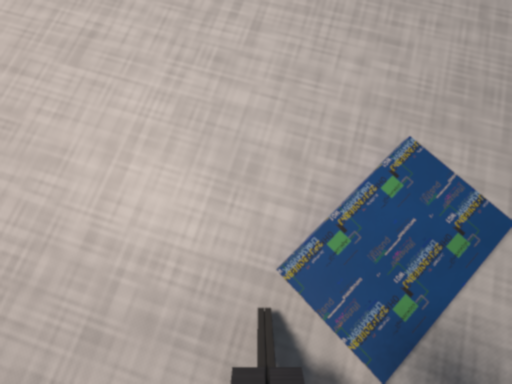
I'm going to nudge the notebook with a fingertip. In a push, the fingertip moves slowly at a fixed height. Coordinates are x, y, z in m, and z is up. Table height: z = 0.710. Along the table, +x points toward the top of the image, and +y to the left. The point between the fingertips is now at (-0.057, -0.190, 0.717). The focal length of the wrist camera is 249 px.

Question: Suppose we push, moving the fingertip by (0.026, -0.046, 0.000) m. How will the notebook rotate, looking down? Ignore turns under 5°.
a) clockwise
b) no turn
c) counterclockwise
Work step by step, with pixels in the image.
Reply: The push goes from (264, 323) to (334, 279).
In the image, it goes mostly right.
The center of mass is at (393, 246).
The push's line passes through the center of mass.
Pushing right, through the center of mass, slides it with almost no turn.
Answer: b
